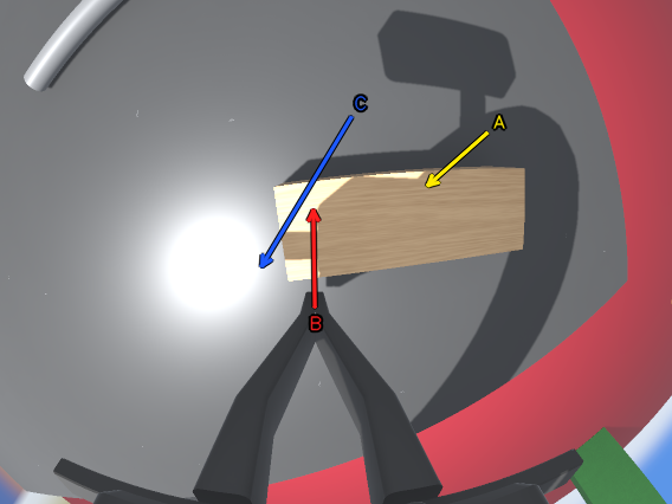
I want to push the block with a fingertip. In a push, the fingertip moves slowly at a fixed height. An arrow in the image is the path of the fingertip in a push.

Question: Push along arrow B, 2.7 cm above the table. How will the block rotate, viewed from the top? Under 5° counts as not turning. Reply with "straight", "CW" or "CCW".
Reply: CW
